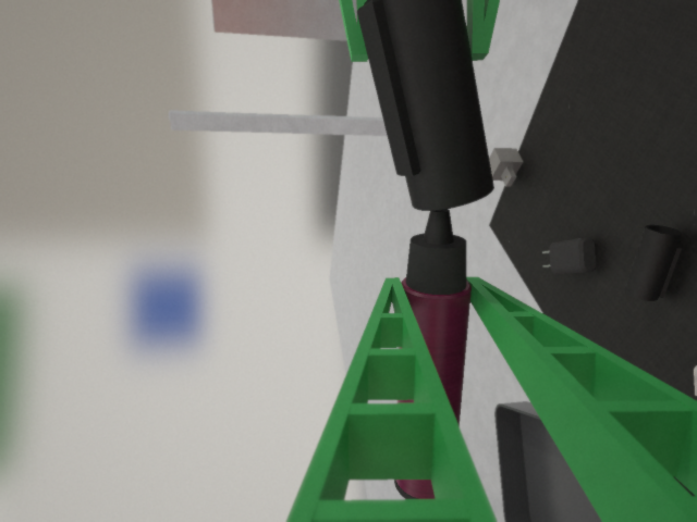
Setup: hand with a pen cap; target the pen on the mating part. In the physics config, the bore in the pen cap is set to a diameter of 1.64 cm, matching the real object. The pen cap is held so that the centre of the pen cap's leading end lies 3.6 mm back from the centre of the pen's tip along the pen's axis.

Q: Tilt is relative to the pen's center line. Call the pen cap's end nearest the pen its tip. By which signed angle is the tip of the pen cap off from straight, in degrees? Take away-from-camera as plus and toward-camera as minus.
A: +4°
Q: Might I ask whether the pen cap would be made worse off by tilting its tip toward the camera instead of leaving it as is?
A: No
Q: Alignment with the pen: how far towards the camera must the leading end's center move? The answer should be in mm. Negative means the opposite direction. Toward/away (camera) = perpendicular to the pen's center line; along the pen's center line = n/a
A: -1
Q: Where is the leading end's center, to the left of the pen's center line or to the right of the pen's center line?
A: right
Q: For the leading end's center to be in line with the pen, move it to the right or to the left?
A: left
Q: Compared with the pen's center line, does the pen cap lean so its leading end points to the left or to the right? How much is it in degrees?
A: right, 15 deg
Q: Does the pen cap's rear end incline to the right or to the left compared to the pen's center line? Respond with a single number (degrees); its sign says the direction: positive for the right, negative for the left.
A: -15
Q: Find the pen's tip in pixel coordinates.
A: (440, 210)
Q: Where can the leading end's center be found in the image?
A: (452, 196)
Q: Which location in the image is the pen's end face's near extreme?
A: (439, 212)
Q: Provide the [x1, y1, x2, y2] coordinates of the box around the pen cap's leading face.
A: [412, 183, 494, 211]
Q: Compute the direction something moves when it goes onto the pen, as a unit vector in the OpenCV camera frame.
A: [0.01, 0.94, 0.33]
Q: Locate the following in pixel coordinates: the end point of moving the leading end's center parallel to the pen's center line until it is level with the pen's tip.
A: (451, 211)
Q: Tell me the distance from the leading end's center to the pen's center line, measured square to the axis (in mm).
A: 3 mm
